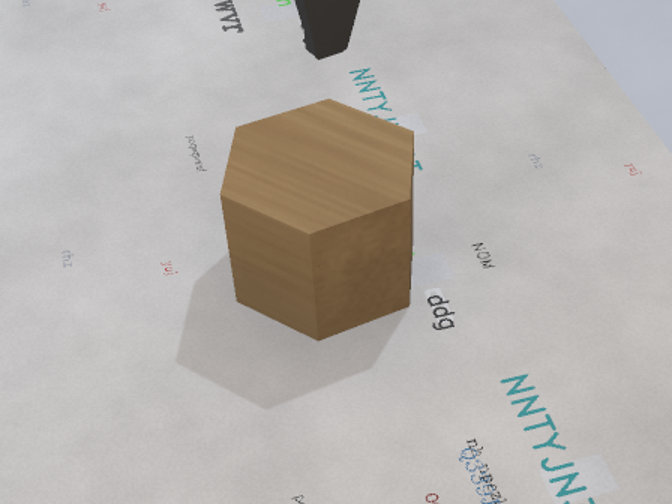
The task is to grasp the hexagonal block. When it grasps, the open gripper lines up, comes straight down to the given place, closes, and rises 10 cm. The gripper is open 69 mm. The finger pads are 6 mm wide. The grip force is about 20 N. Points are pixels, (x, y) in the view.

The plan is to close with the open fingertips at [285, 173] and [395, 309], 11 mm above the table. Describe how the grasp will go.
It's held firmly, and lifts cleanly.
